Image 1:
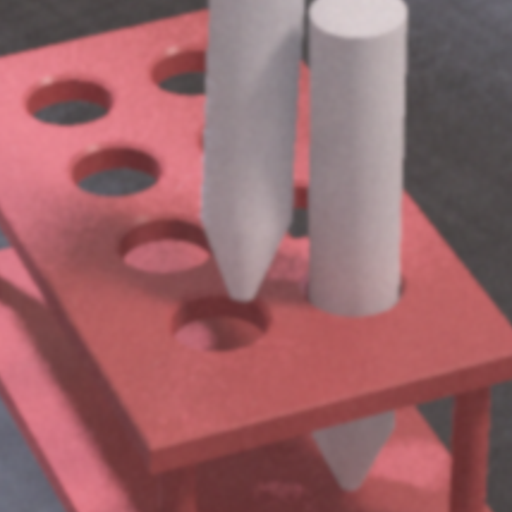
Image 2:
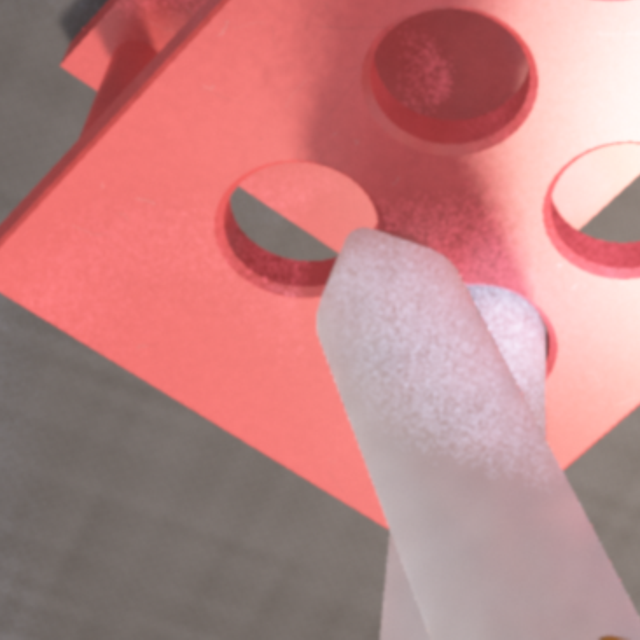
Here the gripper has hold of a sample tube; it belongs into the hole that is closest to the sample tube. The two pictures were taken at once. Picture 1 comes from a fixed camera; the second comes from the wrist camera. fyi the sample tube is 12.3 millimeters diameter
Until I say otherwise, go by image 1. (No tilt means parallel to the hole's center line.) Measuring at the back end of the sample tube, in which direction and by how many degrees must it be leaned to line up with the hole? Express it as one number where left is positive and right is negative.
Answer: +3°
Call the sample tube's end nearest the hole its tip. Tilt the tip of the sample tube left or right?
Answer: Right
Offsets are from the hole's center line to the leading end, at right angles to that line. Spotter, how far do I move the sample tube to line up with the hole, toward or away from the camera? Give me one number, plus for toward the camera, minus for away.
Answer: +4 mm
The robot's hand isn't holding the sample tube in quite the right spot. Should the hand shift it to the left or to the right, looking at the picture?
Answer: It should shift it to the left.
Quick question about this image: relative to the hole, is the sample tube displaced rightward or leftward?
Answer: It's displaced rightward.
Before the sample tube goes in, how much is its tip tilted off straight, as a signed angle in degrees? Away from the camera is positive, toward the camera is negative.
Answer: -18°
